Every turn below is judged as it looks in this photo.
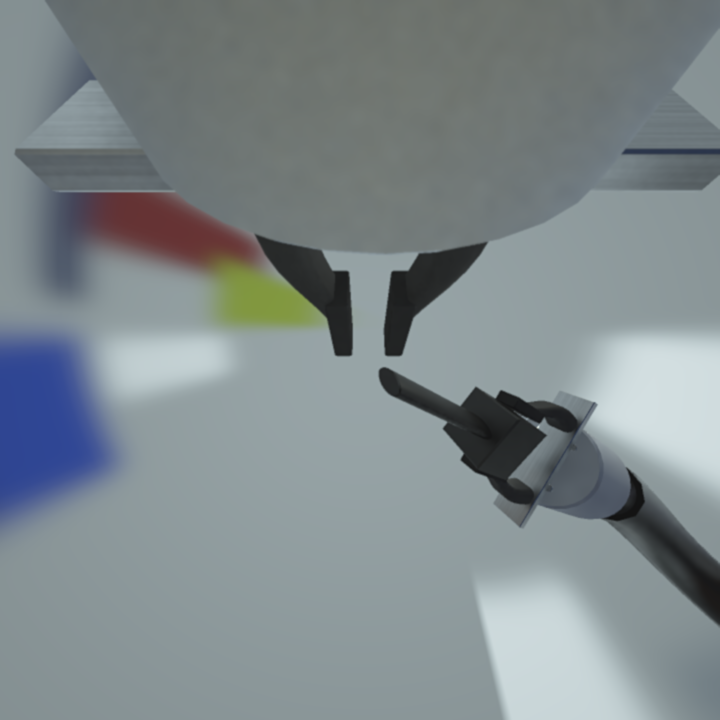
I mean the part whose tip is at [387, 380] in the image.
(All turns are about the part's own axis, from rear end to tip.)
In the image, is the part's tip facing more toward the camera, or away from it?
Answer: Toward
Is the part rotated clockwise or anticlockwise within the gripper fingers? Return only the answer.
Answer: Clockwise
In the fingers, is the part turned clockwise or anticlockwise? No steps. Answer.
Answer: Clockwise
